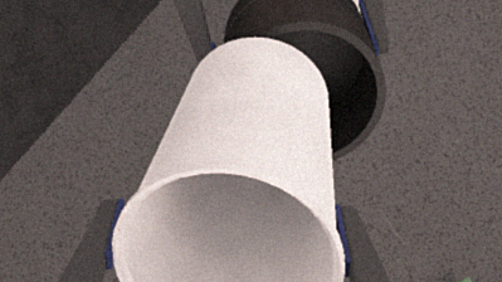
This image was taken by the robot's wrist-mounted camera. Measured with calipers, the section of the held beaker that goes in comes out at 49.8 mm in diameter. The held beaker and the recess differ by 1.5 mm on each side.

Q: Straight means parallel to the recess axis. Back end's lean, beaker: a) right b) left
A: b
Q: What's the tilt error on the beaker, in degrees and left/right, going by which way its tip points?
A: 6° right
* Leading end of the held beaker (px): [257, 102]
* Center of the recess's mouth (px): [302, 98]
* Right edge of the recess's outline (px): [377, 91]
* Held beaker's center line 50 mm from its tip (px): [241, 183]
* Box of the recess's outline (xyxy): [229, 30, 377, 160]
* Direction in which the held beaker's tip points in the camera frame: [0.14, -0.52, 0.84]
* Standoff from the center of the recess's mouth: 2.9 mm
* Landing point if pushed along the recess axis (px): [257, 98]
